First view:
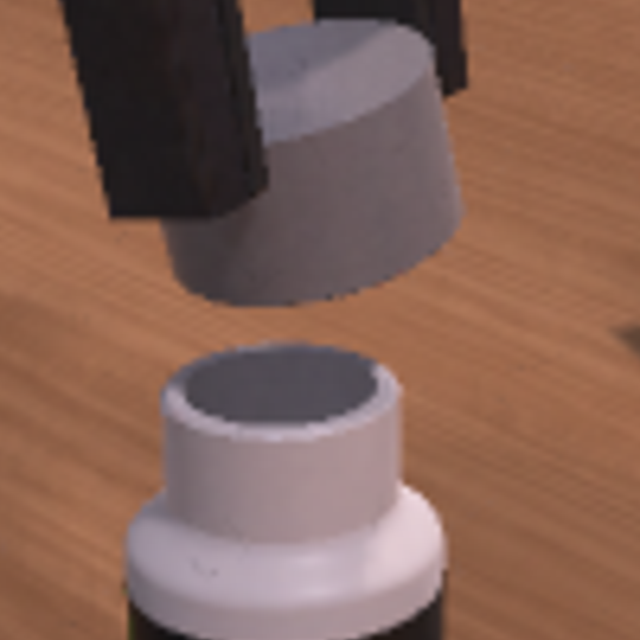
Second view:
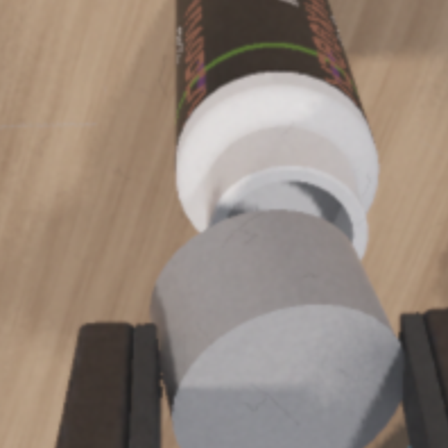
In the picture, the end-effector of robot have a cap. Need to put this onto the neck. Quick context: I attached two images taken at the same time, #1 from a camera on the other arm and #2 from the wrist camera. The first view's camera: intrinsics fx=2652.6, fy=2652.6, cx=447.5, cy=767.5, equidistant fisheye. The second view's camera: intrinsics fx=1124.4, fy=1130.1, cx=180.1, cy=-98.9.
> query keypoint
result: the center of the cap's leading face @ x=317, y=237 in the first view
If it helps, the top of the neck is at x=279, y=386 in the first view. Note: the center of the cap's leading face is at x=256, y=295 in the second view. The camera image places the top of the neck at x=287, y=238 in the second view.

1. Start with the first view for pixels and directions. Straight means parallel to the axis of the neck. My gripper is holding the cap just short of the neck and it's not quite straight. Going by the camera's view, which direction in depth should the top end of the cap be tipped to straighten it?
Away from the camera
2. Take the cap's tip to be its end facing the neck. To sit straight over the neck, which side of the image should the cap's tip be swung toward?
Left
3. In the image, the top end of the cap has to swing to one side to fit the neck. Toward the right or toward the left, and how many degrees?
Toward the right, 11°
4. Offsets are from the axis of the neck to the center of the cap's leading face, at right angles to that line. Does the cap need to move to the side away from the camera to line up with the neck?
No
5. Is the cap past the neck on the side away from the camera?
Yes
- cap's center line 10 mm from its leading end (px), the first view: x=290, y=121
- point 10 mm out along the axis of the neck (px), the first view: x=276, y=266
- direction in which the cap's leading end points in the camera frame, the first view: [0.18, 0.78, 0.60]
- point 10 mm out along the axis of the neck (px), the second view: x=296, y=294
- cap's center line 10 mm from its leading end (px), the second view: x=281, y=369
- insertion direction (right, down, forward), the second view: [-0.01, -0.32, 0.95]
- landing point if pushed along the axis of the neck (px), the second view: x=249, y=232
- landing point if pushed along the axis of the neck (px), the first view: x=319, y=369
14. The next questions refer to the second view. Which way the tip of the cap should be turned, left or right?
It should be turned to the right.
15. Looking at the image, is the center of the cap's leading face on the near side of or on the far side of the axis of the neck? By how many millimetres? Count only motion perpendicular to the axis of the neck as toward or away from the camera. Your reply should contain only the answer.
near side, 1.4 mm
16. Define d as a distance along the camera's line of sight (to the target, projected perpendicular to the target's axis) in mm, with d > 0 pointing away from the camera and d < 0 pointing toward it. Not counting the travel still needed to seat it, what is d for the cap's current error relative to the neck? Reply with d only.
-1.4
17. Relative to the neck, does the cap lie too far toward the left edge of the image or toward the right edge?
It lies too far toward the left edge.
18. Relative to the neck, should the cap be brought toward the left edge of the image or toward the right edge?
It should be brought toward the right edge.
